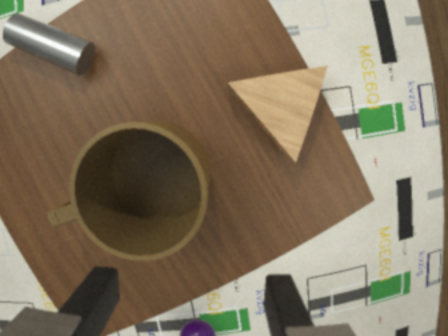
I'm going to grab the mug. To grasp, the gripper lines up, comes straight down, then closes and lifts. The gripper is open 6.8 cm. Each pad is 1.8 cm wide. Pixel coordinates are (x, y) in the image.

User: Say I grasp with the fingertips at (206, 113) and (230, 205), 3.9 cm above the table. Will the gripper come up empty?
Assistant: Yes.
